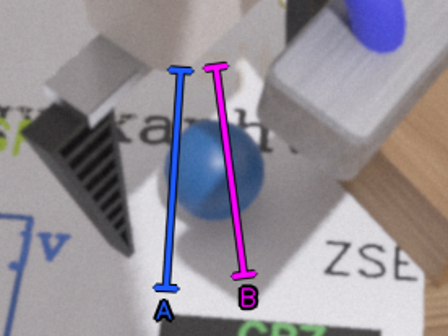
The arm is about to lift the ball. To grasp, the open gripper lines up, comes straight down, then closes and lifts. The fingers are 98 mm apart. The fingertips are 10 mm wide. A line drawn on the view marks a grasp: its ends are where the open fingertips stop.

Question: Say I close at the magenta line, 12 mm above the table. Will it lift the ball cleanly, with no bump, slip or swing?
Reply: Yes
